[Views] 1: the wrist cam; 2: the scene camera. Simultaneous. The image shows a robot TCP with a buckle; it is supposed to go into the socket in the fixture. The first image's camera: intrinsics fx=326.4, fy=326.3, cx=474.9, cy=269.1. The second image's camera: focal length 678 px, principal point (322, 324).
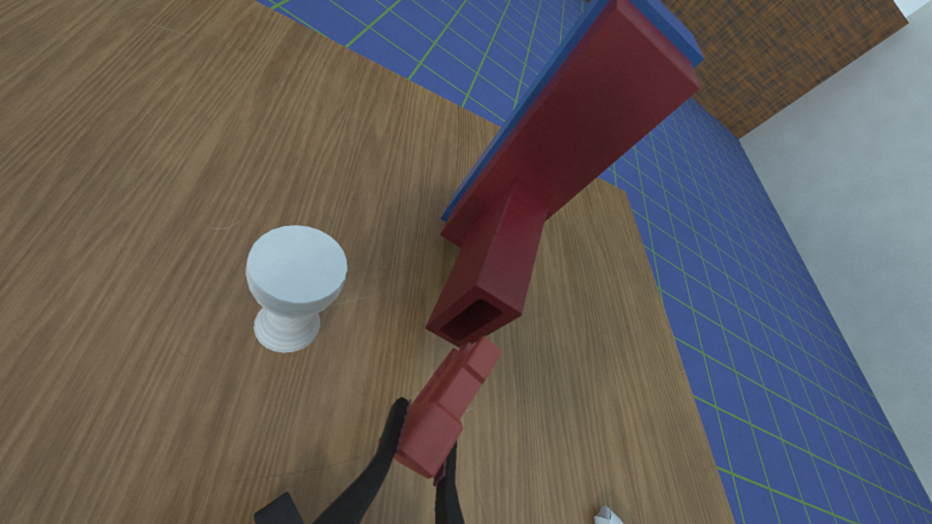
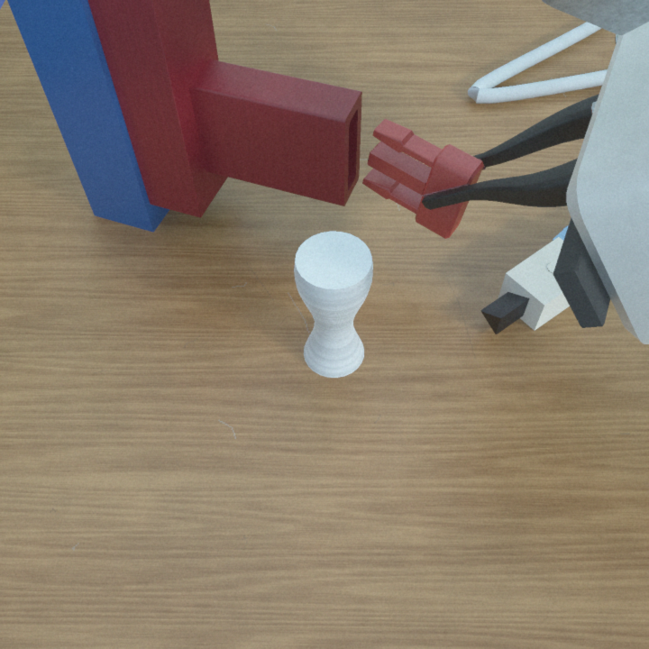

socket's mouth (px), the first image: (468, 322)
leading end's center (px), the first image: (474, 350)
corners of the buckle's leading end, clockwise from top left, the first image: (451, 349), (484, 335), (502, 352), (467, 362)
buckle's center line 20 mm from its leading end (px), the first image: (439, 401)
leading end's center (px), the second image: (373, 152)
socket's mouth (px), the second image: (352, 151)
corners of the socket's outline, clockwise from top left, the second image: (358, 107), (355, 176), (347, 192), (349, 123)
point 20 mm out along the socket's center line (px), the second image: (407, 164)
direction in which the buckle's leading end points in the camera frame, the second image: [-0.82, -0.52, 0.22]
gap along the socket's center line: 5.5 mm
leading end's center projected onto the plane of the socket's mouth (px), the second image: (359, 149)
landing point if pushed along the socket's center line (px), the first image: (479, 336)
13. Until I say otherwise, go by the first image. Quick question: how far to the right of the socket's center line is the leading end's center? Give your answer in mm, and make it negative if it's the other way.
+5.2
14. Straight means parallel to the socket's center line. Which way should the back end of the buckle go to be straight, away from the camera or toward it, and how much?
Toward the camera, 3 degrees.
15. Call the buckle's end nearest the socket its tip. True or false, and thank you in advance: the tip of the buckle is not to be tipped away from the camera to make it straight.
False
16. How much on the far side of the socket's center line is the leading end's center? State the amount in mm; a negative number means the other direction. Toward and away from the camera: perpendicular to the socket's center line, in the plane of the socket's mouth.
+6.8
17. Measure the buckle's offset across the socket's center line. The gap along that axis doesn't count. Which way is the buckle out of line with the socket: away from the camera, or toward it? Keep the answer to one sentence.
It is out of line away from the camera.
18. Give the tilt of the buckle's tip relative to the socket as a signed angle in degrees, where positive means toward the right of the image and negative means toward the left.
+15°
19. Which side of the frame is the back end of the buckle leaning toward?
Left
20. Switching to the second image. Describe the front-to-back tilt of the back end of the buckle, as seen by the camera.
Leaning toward the camera
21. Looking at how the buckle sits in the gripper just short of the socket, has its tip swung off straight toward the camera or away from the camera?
Its tip has swung 5° away from the camera.
